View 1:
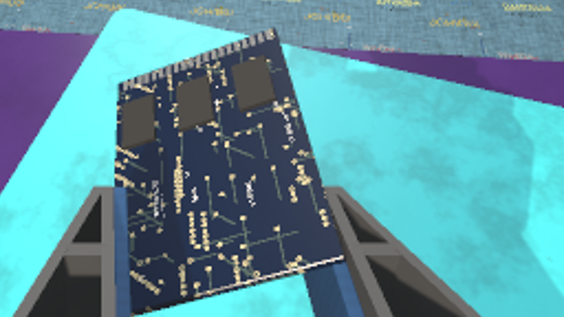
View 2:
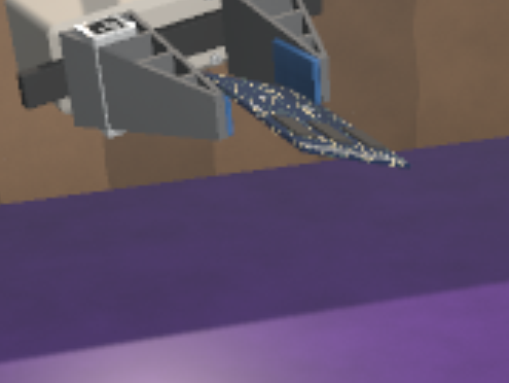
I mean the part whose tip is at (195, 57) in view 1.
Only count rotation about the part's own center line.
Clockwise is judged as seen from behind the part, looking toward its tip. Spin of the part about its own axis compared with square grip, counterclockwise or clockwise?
Counterclockwise
